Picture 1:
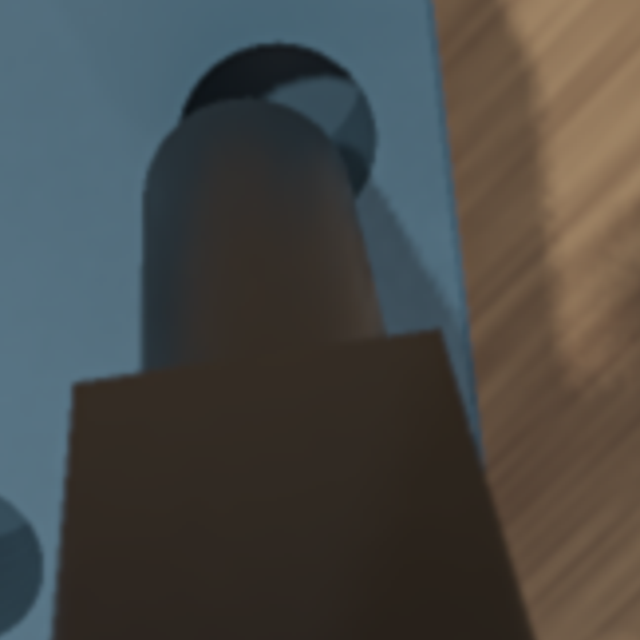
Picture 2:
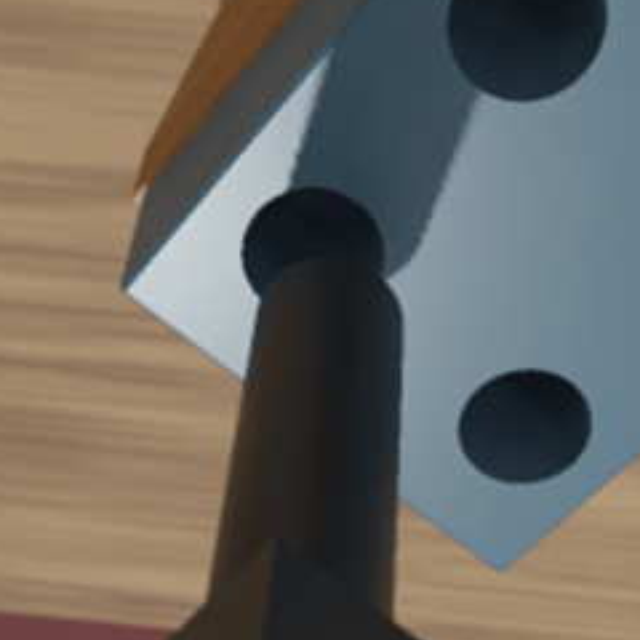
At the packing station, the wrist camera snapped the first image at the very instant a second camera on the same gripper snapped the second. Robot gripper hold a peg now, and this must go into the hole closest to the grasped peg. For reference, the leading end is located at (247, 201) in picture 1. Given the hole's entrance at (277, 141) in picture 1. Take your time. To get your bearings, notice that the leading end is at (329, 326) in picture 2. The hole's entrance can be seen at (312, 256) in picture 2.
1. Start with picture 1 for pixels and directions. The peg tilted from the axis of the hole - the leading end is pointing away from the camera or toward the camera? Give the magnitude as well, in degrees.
away, 1°
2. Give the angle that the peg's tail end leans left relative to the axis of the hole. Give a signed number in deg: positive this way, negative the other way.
-1
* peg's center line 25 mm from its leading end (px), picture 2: (316, 454)
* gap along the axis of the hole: 1.3 cm
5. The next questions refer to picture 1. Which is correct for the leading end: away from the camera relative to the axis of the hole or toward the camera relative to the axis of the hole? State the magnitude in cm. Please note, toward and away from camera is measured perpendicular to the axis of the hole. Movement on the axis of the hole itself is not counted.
0.0 cm
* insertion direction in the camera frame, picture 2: [0.03, -0.67, 0.74]
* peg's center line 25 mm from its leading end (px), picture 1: (260, 314)
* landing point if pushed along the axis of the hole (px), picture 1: (245, 149)
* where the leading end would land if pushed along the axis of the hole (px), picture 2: (332, 269)
